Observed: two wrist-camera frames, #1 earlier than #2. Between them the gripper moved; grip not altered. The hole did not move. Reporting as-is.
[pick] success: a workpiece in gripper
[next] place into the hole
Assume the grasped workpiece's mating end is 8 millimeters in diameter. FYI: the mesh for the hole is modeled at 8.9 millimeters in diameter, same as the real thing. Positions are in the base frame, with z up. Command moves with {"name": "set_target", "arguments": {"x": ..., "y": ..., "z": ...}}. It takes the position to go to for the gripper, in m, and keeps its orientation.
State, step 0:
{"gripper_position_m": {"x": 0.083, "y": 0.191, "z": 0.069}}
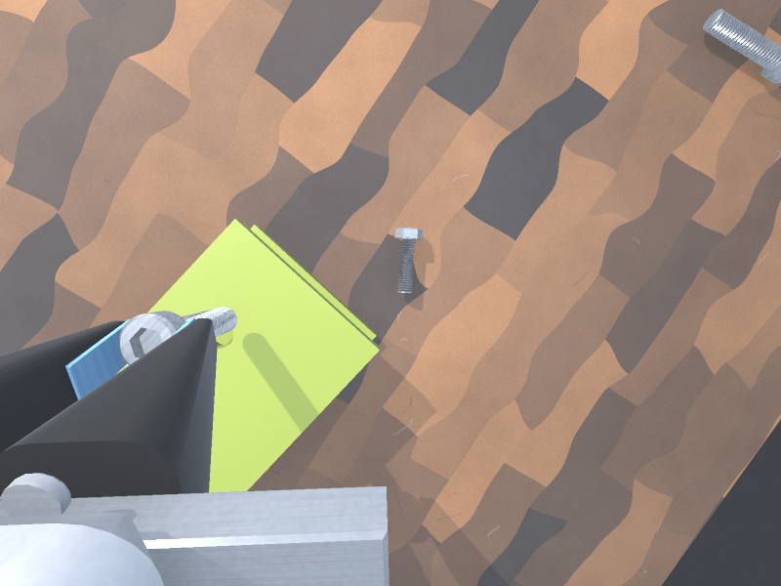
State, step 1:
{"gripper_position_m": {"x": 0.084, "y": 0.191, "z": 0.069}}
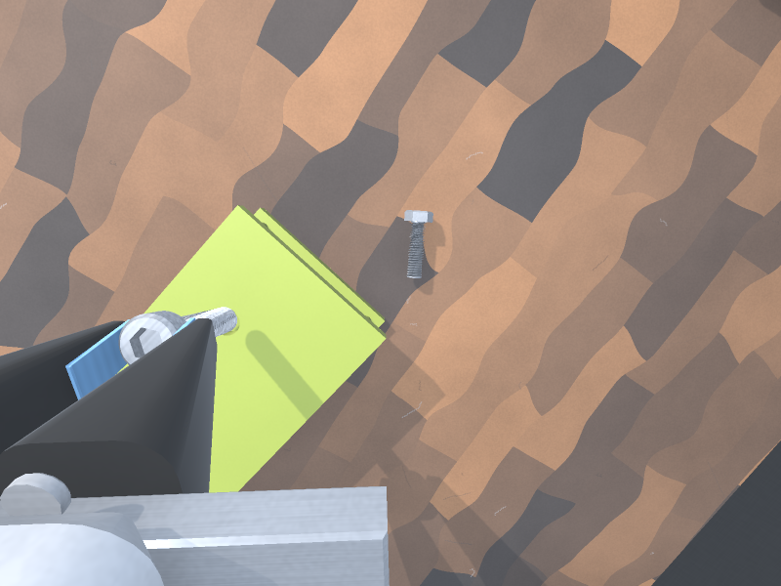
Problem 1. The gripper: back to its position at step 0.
{"name": "set_target", "arguments": {"x": 0.083, "y": 0.191, "z": 0.069}}
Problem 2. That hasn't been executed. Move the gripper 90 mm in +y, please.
{"name": "set_target", "arguments": {"x": 0.084, "y": 0.281, "z": 0.069}}
